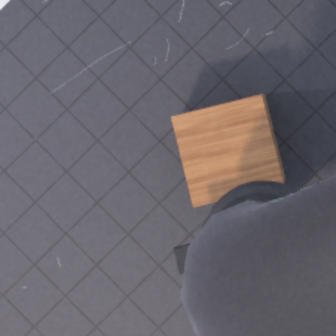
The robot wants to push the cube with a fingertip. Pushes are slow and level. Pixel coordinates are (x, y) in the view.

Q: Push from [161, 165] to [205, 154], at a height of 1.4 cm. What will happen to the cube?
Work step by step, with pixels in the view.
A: In the view, it goes mostly right.
The center of mass is at [230, 147].
The push's line passes through the center of mass.
Pushing right, through the center of mass, slides it with almost no turn.
Answer: It slides along with almost no turn.
